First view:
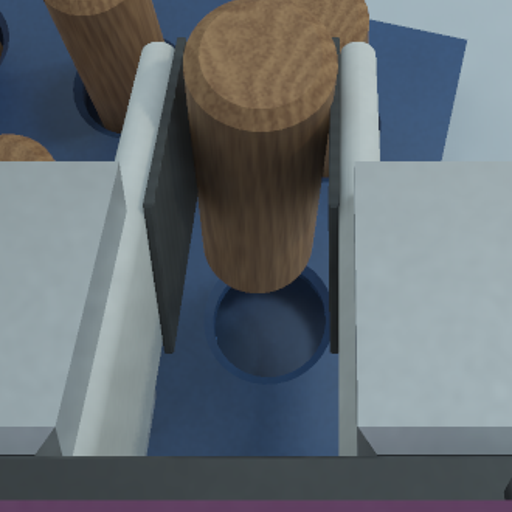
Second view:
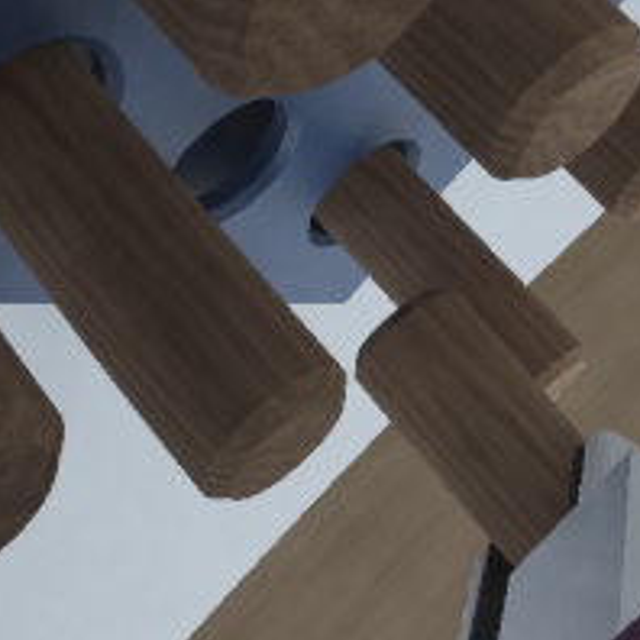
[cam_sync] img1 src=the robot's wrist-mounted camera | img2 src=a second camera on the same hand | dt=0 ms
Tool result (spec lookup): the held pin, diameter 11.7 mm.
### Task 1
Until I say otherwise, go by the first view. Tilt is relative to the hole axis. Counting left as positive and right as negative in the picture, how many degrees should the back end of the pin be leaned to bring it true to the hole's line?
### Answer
4°
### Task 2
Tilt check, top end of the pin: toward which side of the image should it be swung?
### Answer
Left
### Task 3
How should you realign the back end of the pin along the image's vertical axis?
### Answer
Tilt it down
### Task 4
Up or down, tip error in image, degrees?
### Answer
Down 2°
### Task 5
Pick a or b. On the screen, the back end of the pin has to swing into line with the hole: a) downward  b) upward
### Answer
a
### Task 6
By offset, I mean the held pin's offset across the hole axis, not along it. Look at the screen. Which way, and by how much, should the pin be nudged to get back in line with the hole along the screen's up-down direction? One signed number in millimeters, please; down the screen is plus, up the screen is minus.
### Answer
+2.8 mm
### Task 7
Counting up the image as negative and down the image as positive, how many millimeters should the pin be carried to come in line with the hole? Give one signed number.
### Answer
+2.8 mm
